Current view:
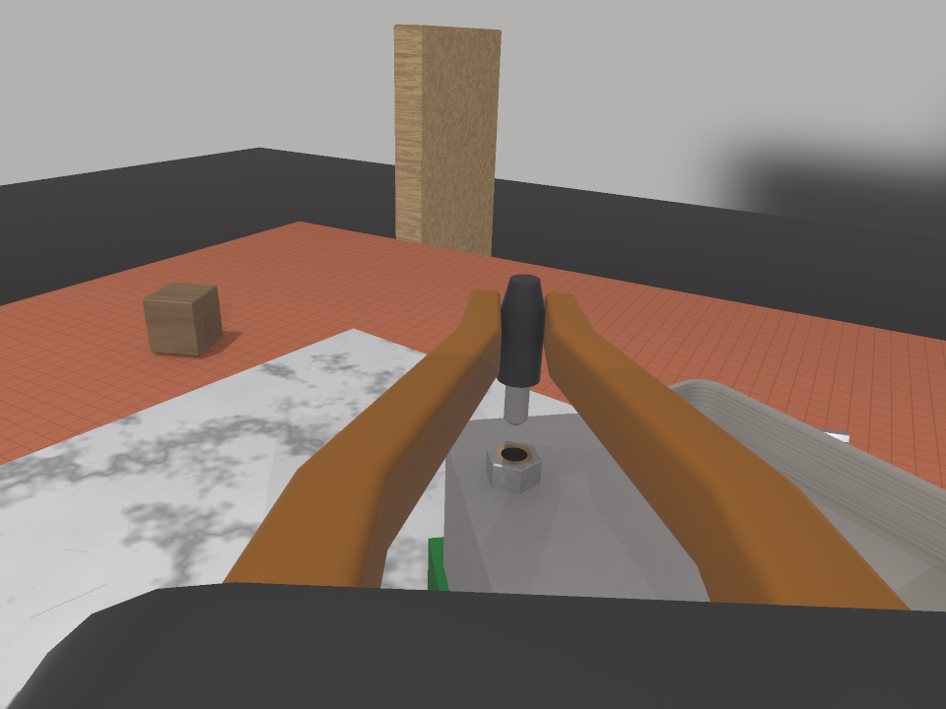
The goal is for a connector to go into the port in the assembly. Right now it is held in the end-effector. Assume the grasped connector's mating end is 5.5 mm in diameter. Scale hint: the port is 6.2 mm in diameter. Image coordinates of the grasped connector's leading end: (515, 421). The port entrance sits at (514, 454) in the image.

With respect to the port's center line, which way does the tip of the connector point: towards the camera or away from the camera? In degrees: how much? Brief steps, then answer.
If it were straight, the connector would be seen about 61° from end-on
It's seen about 61° from end-on
Its rear end leans 61 - 61 = 0°
=> 0°
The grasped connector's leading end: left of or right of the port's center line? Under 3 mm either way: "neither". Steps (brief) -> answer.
Tip at (515, 421), port at (514, 454)
Gap along the axis ≈ 8.4 mm
Pushed straight in, it lands at (513, 452)
Its miss has a component of 1.0 px left
Scale that way ≈ 4.3 px/mm
Offset = 1.0 / 4.3 = 0.2 mm
=> neither
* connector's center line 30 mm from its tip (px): (523, 297)
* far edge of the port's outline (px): (514, 447)
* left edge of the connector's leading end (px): (507, 420)
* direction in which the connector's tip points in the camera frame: [-0.03, 0.91, 0.41]
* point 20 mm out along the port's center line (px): (519, 377)
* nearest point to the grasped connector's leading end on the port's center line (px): (516, 422)
